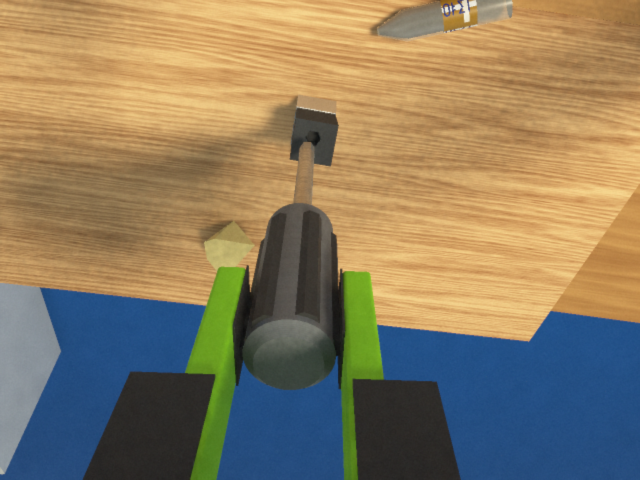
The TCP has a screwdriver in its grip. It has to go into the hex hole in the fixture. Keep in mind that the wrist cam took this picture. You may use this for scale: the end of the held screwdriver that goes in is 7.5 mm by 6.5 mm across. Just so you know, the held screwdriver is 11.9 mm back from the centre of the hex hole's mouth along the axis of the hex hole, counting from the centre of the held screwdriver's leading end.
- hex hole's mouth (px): (313, 138)
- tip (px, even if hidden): (307, 147)
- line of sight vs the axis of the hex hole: 12°
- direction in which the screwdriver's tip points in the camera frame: [0.01, -0.51, 0.86]
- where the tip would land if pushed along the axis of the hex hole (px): (307, 142)
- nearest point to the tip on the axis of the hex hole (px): (313, 143)
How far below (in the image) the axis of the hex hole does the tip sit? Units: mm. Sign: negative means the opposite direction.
2.2
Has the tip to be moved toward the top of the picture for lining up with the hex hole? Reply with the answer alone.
yes
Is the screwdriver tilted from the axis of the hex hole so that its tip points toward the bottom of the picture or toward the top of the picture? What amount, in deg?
up, 7°
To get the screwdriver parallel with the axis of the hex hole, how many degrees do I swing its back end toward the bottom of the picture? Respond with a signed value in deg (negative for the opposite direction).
-7
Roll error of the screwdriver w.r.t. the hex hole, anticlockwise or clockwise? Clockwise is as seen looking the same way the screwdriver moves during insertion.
anticlockwise
